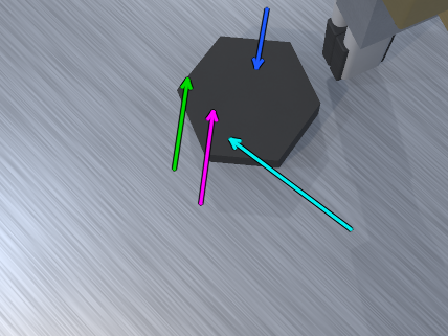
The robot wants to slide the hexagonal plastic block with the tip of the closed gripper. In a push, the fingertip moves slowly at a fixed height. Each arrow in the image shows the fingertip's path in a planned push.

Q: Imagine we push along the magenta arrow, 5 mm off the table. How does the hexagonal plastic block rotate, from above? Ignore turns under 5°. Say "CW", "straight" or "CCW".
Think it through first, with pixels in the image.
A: The push goes from (200, 203) to (213, 111).
In the image, it goes mostly up.
The center of mass is at (249, 102).
The push's line passes left of the center of mass.
Pushing up, left of the center of mass, turns it clockwise.
Answer: CW
